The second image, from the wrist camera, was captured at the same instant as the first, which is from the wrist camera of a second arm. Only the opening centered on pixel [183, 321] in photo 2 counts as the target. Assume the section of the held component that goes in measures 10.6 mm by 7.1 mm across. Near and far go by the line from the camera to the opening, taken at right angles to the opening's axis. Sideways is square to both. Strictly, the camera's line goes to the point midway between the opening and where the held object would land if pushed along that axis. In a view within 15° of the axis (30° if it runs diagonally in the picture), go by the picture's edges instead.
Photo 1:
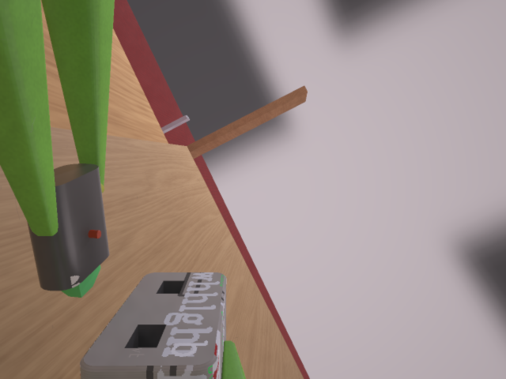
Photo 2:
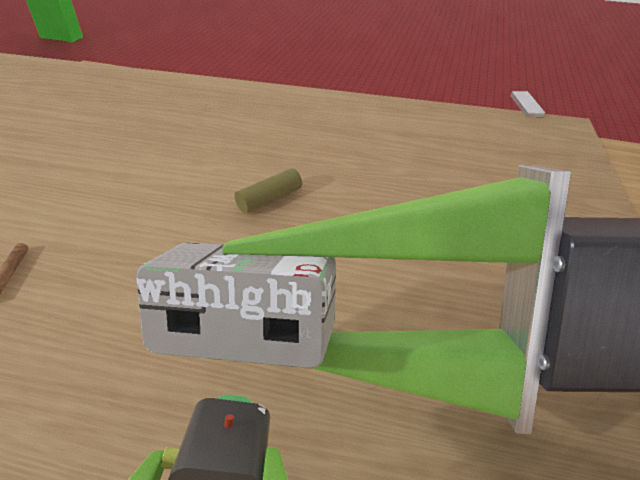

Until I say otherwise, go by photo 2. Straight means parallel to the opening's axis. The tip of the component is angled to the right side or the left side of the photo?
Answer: It is angled to the left side.
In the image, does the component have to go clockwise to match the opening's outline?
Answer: No.
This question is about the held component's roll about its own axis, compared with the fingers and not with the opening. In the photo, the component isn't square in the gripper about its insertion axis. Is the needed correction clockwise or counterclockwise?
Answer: Counterclockwise
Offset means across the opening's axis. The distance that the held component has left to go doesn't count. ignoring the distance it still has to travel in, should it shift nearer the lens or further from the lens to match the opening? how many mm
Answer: nearer the lens, 6.3 mm
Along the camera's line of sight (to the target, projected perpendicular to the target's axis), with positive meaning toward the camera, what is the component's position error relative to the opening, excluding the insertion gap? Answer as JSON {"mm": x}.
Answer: {"mm": -6.3}
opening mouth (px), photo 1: [171, 286]
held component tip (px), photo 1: [81, 291]
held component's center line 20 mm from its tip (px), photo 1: [71, 227]
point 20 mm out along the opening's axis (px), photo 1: [170, 230]
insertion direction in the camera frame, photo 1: [-0.01, 0.99, 0.12]
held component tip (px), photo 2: [235, 400]
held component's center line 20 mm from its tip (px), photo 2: [225, 445]
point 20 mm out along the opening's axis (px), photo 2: [150, 352]
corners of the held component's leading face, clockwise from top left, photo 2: [226, 394], [245, 396], [244, 407], [225, 405]
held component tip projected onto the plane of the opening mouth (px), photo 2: [242, 389]
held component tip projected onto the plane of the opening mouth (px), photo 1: [82, 312]
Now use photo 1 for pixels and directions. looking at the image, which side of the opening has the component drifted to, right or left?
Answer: left
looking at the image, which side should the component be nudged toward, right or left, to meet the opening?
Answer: right
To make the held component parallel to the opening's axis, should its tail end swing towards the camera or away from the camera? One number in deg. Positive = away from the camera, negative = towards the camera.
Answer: 11.3
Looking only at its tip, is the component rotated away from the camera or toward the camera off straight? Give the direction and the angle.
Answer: Away from the camera, 11.3°
